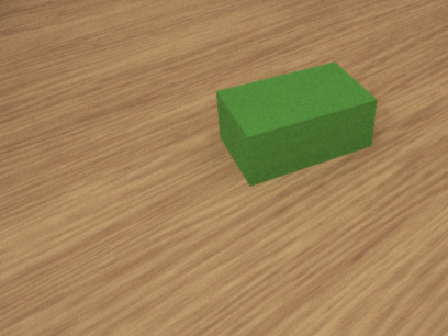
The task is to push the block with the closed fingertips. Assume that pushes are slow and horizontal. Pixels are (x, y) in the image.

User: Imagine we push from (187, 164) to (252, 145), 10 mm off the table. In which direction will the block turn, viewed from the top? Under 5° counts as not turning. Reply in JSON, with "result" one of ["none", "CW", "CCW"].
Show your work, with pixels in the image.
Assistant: In the image, it goes mostly right.
The center of mass is at (295, 119). Projected to the push's height, it's at (295, 132).
The push's line passes through the center of mass.
Pushing right, through the center of mass, slides it with almost no turn.
Answer: {"result": "none"}
